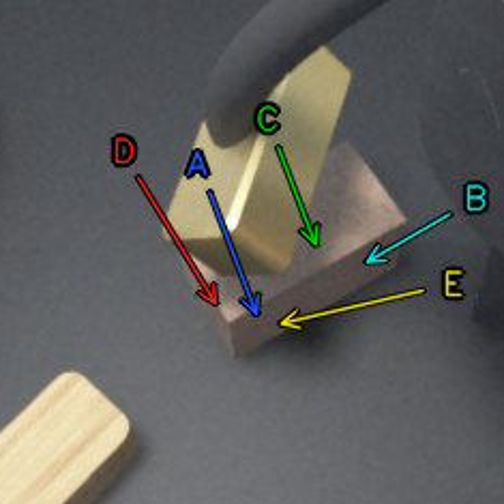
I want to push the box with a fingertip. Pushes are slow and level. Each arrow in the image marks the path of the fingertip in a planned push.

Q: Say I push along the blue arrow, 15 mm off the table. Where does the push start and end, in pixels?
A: From (209, 191) to (256, 313)

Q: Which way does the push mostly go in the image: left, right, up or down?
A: down

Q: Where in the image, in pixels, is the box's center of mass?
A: (291, 250)

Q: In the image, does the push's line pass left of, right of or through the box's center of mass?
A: Left of it

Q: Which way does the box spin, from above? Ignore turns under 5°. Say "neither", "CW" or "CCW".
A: CCW
